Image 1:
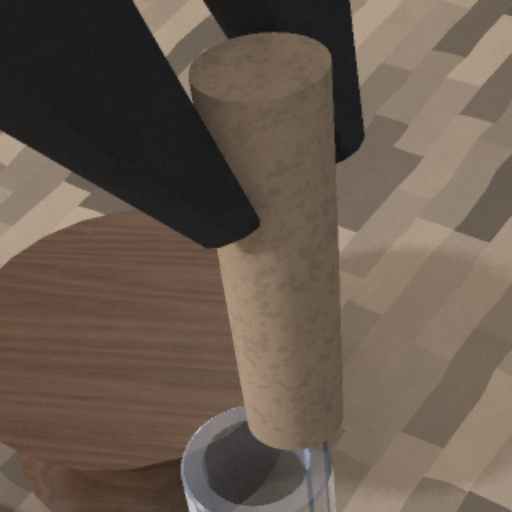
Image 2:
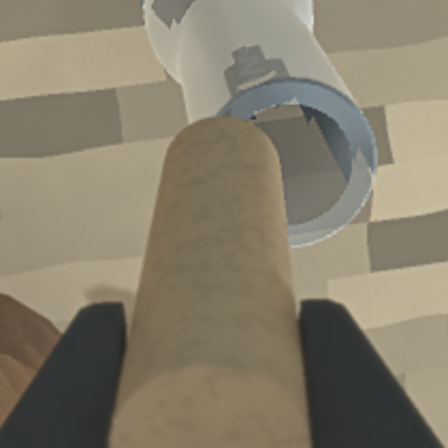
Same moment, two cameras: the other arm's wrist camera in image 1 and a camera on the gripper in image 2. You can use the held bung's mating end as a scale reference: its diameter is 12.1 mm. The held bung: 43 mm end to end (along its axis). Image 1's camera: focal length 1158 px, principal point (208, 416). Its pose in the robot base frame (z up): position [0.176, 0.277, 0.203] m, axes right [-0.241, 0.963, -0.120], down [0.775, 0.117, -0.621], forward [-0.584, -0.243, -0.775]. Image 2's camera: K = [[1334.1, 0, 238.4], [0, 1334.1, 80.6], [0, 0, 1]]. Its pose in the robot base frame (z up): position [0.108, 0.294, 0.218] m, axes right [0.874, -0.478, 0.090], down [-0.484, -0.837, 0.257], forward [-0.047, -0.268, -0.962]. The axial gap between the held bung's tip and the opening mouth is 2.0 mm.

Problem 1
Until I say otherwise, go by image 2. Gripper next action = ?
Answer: Tilt the held bung's tail end 7° right and 4° towards the camera, pivoting on its tip. Move the held bung 6 mm right and 2 mm away from the camera. Then slide it straight in.
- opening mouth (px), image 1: (255, 461)
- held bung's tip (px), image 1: (295, 416)
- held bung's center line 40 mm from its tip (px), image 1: (262, 98)
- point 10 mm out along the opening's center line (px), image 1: (247, 406)
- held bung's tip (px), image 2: (221, 169)
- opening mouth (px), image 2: (289, 165)
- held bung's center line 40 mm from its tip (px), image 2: (211, 421)
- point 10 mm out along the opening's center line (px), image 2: (303, 201)
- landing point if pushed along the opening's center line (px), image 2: (220, 163)
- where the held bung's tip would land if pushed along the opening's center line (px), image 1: (296, 426)
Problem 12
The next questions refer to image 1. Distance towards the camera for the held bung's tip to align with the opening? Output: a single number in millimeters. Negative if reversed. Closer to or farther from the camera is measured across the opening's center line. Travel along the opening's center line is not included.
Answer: 4
